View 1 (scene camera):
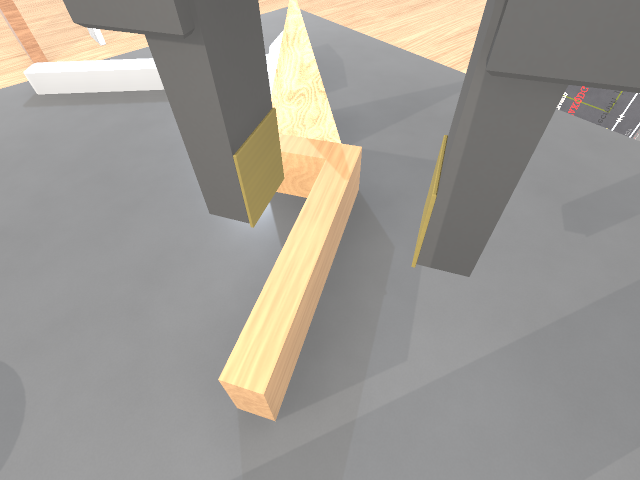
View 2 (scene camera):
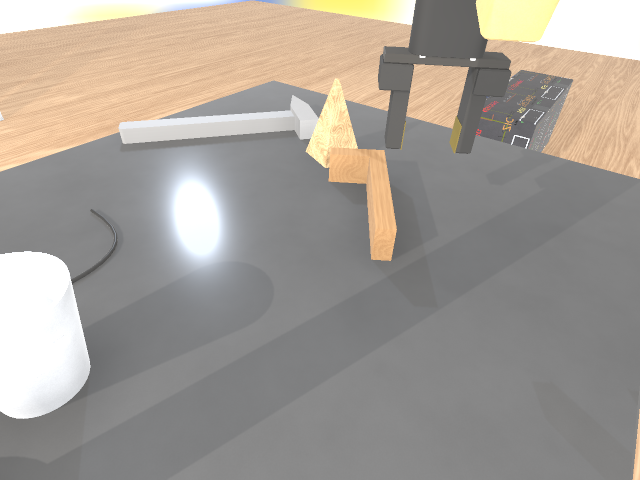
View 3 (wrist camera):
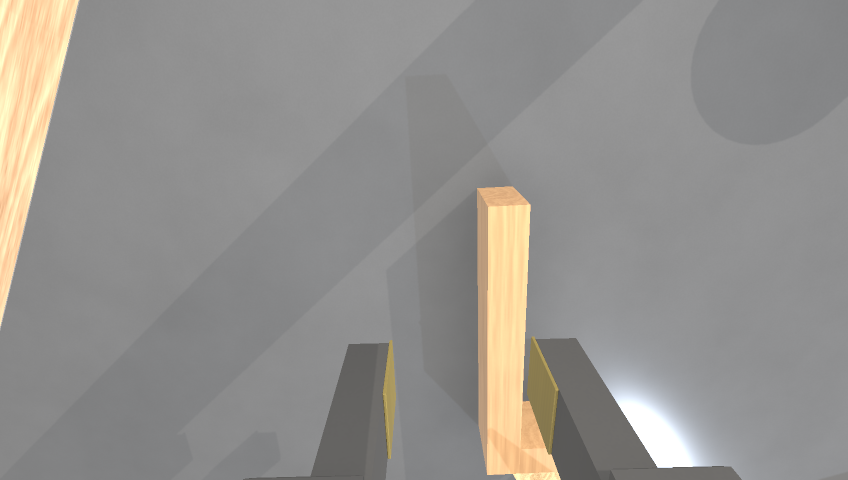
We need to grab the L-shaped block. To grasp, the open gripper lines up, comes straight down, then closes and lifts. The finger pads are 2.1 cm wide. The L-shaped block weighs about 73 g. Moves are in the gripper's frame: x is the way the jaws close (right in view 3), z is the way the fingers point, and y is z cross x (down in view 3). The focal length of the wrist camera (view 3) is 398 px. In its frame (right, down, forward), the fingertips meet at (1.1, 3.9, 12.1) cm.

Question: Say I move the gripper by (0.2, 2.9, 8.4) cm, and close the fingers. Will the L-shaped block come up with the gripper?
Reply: No

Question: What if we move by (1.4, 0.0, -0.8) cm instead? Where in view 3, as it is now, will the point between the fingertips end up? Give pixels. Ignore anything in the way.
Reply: (513, 385)

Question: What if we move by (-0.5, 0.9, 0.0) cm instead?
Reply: (445, 391)

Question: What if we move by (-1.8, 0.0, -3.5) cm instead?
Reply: (397, 471)

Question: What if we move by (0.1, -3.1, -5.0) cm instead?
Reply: (498, 410)
